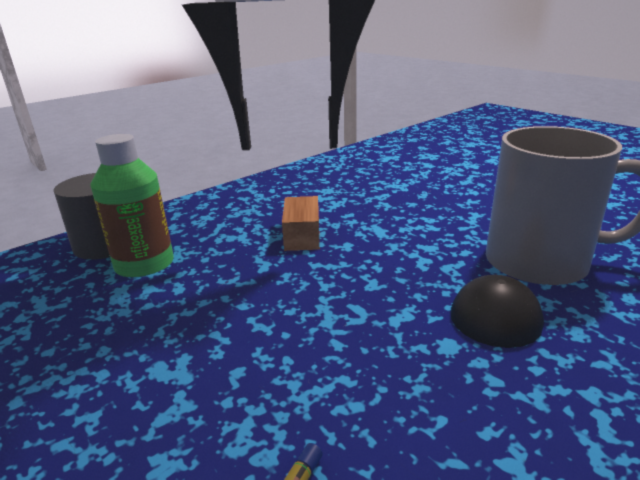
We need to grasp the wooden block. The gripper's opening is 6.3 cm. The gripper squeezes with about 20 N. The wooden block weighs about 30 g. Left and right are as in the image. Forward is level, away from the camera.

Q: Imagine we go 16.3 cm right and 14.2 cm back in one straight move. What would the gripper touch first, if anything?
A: Nothing
